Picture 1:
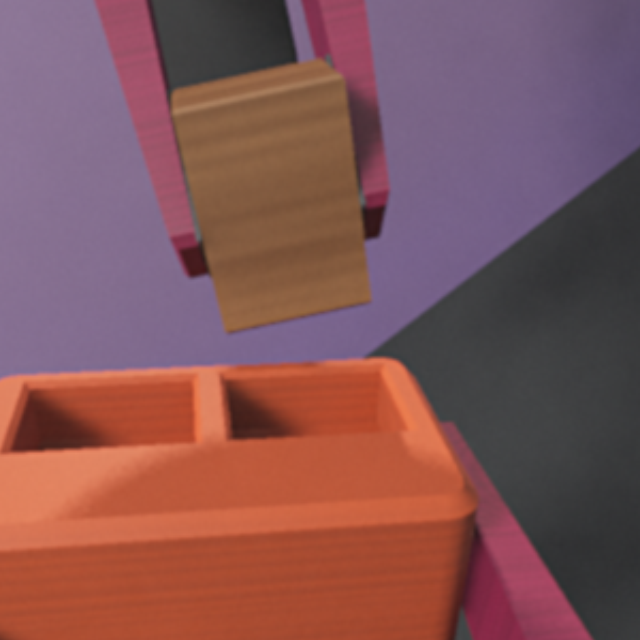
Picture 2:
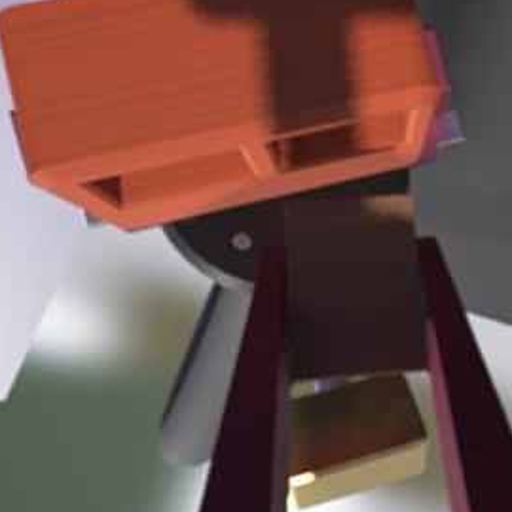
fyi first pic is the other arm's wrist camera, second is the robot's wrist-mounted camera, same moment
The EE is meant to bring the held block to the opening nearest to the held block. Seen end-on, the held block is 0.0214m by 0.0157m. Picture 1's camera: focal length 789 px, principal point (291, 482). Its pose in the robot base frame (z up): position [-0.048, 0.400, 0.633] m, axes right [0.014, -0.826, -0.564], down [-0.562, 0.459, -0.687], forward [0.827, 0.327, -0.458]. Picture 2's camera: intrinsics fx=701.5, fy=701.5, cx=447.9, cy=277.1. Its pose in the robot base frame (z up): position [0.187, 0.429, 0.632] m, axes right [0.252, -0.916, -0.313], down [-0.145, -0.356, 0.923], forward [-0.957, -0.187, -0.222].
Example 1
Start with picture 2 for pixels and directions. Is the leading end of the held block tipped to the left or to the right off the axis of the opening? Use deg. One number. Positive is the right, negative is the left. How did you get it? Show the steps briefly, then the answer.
Leading end at (348, 205)
20 mm back along its center line: (356, 318)
If it were straight, that would be at (377, 314)
The difference has a component of 20.9 px to the left
At about 5.77 px/mm, that's 20.9 / 5.77 = 3.6 mm
Its back end leans asin(3.6 / 20) = 10° that way, so its leading end points to the right
=> 10
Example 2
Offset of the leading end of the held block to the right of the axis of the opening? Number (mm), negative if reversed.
-2.0
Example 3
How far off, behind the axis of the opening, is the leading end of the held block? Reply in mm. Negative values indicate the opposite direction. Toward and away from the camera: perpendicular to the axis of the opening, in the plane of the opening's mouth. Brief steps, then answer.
Picture 2: leading end at (348, 205), opening at (343, 144)
Picture 1: leading end at (292, 299), opening at (312, 399)
Let g be the gap along the axis, d the offset away from picture 2's camera, and s the offset to the right in picture 2
s ≈ -2.0 mm
In picture 2 it looks 10.6 mm out along the axis: 0.96 g + 0.29 d = 10.6
In picture 1 it looks 14.9 mm out along the axis: 0.88 g - 0.46 d + 0.09 s = 14.9
Solving: g = 13.3 mm, d = -7.4 mm
=> -7.4
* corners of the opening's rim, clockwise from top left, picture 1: (224, 374), (380, 366), (410, 427), (232, 437)
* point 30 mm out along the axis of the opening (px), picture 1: (317, 196)
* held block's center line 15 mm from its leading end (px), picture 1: (273, 199)
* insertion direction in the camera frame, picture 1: [-0.01, 0.83, 0.56]
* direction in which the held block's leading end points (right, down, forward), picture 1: [0.17, 0.80, 0.58]
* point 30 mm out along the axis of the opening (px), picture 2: (384, 296)
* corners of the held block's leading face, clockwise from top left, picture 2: (286, 200), (408, 193), (403, 210), (294, 216)
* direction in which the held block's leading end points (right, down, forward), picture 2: [-0.08, -0.99, 0.09]
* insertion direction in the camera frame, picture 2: [-0.26, -0.96, 0.08]
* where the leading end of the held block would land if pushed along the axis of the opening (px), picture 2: (330, 134)
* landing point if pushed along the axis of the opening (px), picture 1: (291, 378)
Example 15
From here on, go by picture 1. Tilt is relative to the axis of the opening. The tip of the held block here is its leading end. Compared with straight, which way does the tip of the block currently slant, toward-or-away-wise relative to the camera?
Away from the camera
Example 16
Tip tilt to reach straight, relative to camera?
2° toward the camera.
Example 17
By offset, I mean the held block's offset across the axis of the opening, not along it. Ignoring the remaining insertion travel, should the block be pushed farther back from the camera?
No.
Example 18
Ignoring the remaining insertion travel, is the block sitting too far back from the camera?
Yes.
